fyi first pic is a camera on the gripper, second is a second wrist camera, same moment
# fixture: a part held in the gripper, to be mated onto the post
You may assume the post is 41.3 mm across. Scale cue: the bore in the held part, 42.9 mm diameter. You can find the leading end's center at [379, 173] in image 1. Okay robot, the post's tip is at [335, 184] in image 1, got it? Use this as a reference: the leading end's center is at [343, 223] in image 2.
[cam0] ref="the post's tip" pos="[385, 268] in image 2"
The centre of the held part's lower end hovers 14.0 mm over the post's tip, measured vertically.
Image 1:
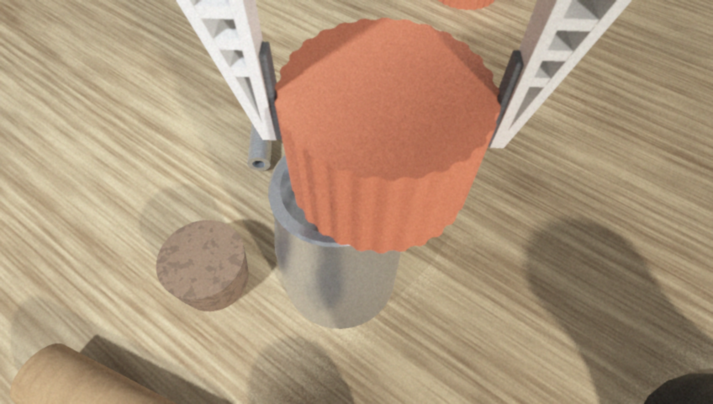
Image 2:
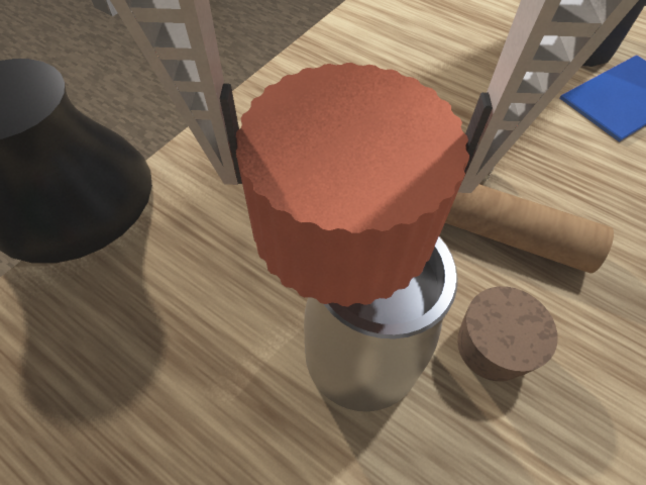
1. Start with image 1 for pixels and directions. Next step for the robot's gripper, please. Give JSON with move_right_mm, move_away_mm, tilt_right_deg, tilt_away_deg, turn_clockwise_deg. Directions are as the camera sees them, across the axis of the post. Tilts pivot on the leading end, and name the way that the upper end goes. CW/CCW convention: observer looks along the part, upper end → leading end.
{"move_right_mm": -12.5, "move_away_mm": 5.4, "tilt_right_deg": 0, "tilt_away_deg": 0, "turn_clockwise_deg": 0}
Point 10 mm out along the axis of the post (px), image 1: [334, 165]
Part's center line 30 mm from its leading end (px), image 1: [387, 92]
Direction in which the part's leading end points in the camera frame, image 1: [-0.02, 0.54, 0.84]
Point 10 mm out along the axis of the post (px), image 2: [390, 249]
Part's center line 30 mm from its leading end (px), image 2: [351, 140]
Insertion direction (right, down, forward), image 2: [-0.02, 0.54, 0.84]
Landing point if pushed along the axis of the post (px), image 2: [341, 250]
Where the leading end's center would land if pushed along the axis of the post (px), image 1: [376, 200]

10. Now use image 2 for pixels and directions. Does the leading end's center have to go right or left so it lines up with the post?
Right

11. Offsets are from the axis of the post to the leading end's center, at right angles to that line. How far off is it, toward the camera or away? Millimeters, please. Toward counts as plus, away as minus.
-3 mm

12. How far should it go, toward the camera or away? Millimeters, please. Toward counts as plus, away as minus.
+3 mm
